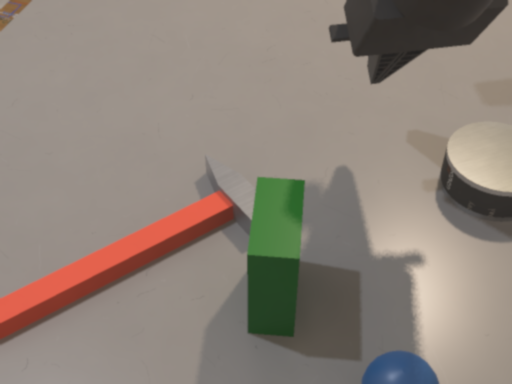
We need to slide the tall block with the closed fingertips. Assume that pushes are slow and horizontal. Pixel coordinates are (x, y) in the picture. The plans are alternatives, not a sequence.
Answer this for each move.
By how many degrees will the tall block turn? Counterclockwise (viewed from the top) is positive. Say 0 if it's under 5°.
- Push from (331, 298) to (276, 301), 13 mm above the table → -29
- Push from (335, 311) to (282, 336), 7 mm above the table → -16
